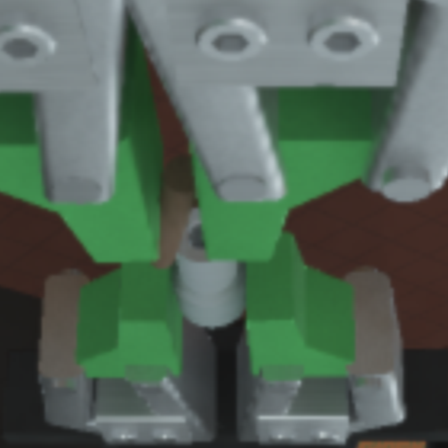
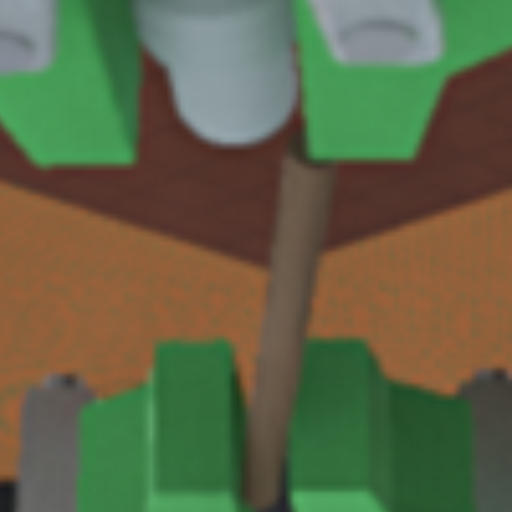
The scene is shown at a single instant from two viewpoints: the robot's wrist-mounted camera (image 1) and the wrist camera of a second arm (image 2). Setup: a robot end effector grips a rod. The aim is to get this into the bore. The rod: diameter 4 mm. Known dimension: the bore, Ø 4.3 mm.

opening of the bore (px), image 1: [203, 234]
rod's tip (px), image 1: [162, 255]
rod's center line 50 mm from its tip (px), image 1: [182, 178]
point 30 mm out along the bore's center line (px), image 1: [187, 129]
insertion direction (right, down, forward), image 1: [-0.03, 0.36, 0.93]
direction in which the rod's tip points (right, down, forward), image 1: [-0.19, 0.10, 0.98]
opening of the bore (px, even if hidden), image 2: [236, 88]
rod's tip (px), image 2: [313, 147]
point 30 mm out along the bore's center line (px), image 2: [264, 238]
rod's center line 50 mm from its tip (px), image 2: [259, 482]
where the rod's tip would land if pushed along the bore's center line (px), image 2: [312, 137]
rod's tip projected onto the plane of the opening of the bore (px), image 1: [163, 260]
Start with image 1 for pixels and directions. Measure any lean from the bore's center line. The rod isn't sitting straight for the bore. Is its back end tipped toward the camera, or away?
Toward
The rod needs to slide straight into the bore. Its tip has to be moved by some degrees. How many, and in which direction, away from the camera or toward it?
17 degrees, toward the camera.
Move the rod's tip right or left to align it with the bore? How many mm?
right, 6.5 mm
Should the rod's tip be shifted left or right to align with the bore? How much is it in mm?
right, 6.5 mm
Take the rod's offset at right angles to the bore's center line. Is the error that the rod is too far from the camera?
No
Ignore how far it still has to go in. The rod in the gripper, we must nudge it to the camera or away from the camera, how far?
Away from the camera, 2.9 mm.
